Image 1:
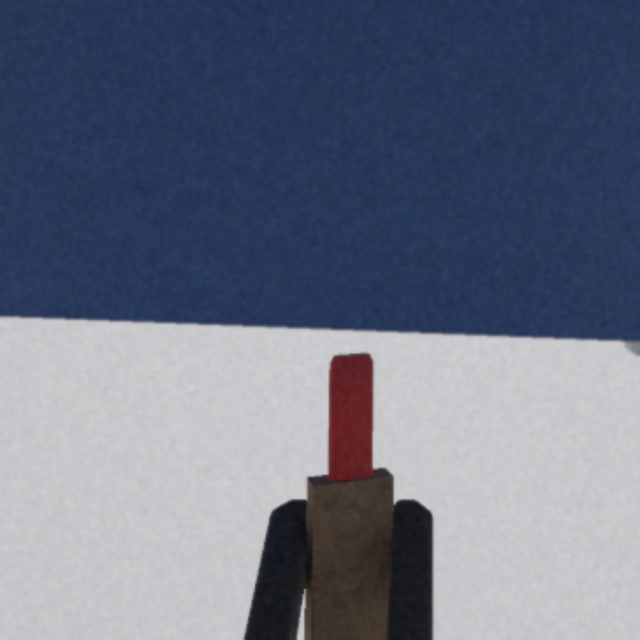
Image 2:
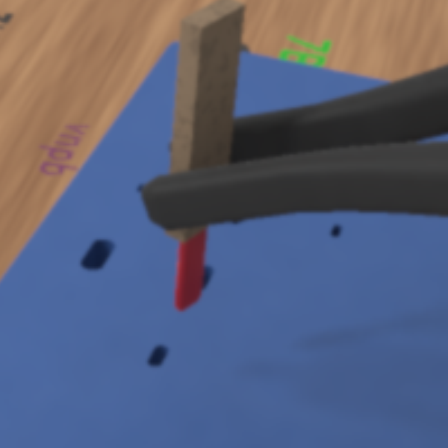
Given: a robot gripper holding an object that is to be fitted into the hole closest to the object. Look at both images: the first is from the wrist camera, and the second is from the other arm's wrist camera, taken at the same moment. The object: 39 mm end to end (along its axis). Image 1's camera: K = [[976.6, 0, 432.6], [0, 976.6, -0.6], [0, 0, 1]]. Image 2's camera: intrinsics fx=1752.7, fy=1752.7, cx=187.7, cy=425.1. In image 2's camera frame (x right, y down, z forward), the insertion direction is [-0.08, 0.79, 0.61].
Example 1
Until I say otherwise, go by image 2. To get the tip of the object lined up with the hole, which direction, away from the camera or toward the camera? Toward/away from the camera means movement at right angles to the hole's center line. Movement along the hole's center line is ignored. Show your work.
Image 2: tip at [187, 303], hole at [158, 355]
Image 1: tip at [351, 355], hole at [344, 249]
Let g be the gap along the axis, d the offset away from image 2's camera, and s the offset to the right in image 2
s ≈ 3.0 mm
In image 2 it looks 6.7 mm out along the axis: 0.82 g + 0.58 d = 6.7
In image 1 it looks 1.2 mm across the axis (right is positive): -0.95 d - 0.31 s = 1.2
Solving: g = 9.8 mm, d = -2.2 mm
Answer: Away

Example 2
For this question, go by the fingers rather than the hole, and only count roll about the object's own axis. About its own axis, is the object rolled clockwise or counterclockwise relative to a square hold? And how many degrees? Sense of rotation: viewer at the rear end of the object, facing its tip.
21 degrees clockwise

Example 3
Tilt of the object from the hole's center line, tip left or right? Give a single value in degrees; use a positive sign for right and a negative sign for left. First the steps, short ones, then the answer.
Tip at [187, 303]
30 mm back along its center line: [206, 86]
If it were straight, that would be at [209, 81]
The difference has a component of 2.3 px left
At about 8.89 px/mm, that's 2.3 / 8.89 = 0.3 mm
Its rear end leans asin(0.3 / 30) = 1° that way, so its tip points right
Answer: 1

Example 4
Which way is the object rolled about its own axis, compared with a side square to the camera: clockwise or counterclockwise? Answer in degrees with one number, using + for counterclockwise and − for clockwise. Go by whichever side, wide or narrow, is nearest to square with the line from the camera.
-34

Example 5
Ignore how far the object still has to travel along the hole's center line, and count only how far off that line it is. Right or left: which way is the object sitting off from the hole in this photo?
right

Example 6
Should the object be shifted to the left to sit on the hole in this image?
Yes

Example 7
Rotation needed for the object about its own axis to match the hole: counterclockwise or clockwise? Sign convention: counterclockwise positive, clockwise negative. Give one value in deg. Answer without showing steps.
21

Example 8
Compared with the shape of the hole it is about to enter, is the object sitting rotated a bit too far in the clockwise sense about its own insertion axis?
Yes

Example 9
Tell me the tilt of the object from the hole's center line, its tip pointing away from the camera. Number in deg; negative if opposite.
2
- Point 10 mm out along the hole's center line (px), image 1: [339, 348]
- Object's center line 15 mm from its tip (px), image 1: [349, 514]
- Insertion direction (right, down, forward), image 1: [0.04, -0.99, 0.14]
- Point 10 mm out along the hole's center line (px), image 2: [164, 290]
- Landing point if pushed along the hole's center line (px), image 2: [180, 368]
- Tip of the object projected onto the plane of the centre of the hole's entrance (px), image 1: [356, 254]
